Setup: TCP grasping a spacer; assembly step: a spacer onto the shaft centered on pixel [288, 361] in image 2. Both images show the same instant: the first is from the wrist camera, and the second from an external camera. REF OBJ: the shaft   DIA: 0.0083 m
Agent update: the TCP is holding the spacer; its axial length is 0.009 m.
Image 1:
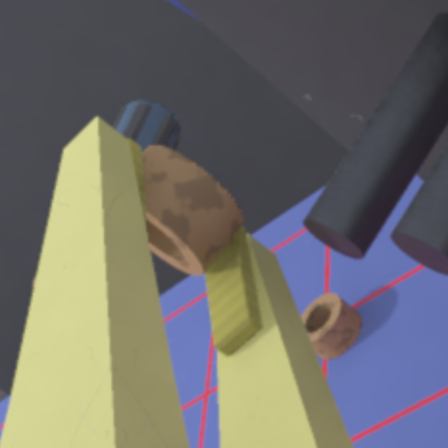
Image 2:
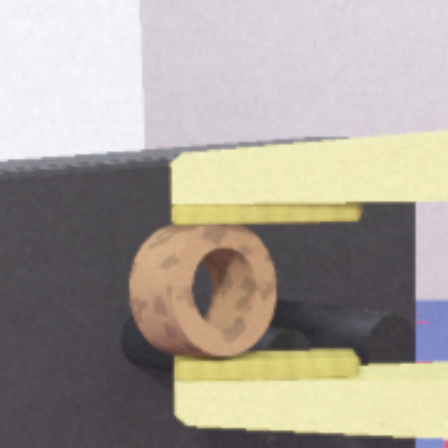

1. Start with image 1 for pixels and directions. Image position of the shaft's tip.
[332, 239]
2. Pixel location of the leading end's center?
[195, 184]
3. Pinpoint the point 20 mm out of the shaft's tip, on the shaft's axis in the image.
[243, 379]
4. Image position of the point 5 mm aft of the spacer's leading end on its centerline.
[171, 213]
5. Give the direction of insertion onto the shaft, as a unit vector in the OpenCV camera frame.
[0.56, -0.80, 0.21]
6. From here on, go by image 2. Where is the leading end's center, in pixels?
[180, 290]
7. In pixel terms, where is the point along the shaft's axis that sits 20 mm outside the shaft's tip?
[395, 379]
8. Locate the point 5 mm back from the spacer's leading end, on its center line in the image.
[205, 289]
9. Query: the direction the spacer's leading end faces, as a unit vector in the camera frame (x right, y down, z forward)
[-0.59, -0.10, 0.80]
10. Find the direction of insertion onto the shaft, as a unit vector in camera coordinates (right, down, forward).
[-0.60, -0.20, 0.78]
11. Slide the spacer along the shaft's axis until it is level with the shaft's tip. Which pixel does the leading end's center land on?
[176, 289]
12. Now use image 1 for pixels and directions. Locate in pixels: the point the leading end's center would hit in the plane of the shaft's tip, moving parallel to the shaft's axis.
[199, 178]
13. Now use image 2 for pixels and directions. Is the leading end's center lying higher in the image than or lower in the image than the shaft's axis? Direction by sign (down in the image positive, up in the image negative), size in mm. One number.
-6.7
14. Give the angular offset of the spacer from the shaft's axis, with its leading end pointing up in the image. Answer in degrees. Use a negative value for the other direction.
-6
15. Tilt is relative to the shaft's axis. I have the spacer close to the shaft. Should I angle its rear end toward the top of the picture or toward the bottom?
Bottom
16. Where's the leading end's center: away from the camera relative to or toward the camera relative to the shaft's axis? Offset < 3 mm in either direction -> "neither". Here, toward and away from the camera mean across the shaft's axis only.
Toward
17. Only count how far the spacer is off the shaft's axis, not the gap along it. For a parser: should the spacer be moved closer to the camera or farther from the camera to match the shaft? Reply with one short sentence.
It should be moved farther from the camera.
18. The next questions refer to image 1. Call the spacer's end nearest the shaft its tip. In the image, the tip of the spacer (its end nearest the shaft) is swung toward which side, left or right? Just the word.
right
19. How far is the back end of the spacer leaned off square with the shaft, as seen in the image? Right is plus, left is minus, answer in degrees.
-5°
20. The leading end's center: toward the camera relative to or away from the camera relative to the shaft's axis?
Away
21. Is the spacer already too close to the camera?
No
